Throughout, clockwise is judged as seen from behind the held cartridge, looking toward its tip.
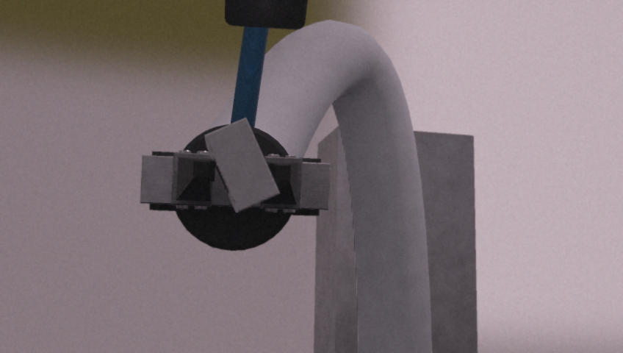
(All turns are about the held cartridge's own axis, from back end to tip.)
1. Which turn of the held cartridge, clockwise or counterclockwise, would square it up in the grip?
counterclockwise
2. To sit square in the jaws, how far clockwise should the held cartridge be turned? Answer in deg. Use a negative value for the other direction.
-26
